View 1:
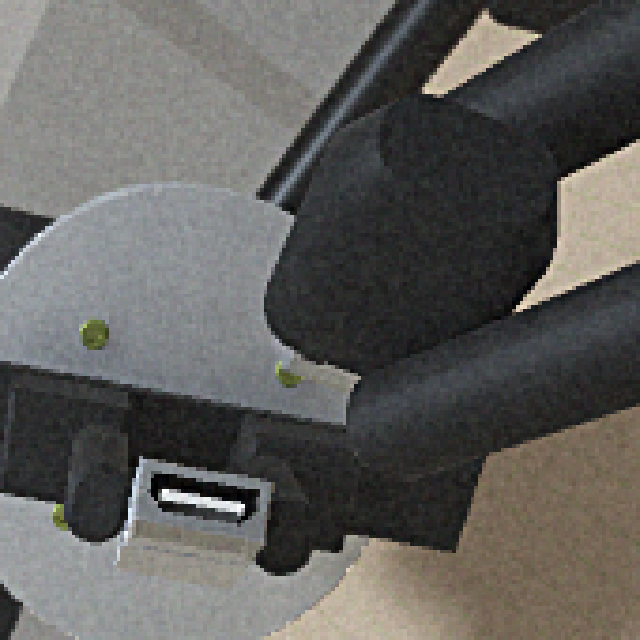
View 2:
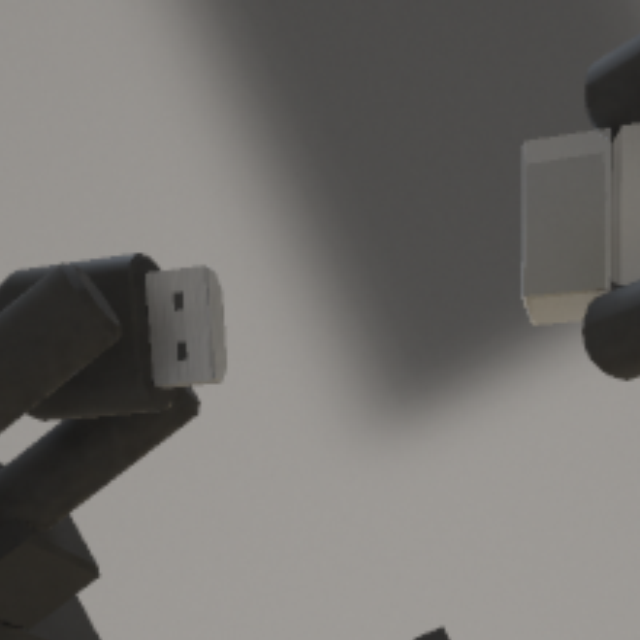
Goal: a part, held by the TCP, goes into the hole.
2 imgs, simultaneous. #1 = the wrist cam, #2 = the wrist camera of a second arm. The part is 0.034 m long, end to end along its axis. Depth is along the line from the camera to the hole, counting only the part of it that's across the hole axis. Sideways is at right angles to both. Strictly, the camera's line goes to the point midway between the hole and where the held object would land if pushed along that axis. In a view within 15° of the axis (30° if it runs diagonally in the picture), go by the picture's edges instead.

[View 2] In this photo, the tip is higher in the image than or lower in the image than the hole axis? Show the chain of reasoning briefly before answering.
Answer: Tip at (218, 326), hole at (526, 236)
Gap along the axis ≈ 40.1 mm
Pushed straight in, it lands at (526, 291)
Its miss has a component of 54.1 px toward the bottom of the picture
Scale that way ≈ 9.22 px/mm
Offset = 54.1 / 9.22 = 5.9 mm
=> lower
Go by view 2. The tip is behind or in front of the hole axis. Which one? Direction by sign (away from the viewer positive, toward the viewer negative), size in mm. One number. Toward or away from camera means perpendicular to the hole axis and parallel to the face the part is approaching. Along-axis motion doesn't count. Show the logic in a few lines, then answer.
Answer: View 2: tip at (218, 326), hole at (526, 236)
View 1: tip at (337, 369), hole at (203, 499)
Let g be the gap along the axis, d the offset away from view 2's camera, and s the offset downward in view 2
s ≈ 5.9 mm
In view 2 it looks 40.2 mm out along the axis: 0.99 g - 0.13 d = 40.2
In view 1 it looks 17.0 mm out along the axis: 0.37 g - 0.92 d - 0.13 s = 17.0
Solving: g = 40.2 mm, d = -3.1 mm
=> -3.1
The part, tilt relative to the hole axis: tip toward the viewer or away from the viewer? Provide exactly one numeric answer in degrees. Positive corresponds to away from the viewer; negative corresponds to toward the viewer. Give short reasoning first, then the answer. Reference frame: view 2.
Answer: Tip at (218, 326)
10 mm back along its center line: (149, 334)
If it were straight, that would be at (149, 334)
The difference has a component of 0.0 px toward the viewer
At about 3.64 px/mm, that's 0.0 / 3.64 = 0.0 mm
Its rear end leans asin(0.0 / 10) = 0° that way
=> 0
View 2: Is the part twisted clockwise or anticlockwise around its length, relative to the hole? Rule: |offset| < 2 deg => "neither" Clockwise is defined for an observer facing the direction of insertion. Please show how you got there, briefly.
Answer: Across its tip, its midline runs from (214, 269) to (221, 382)
Matched to the hole, that would run from (218, 273) to (217, 379)
So it's rolled about 11° clockwise
=> clockwise
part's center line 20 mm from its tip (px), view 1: (404, 261)
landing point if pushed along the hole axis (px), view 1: (252, 507)
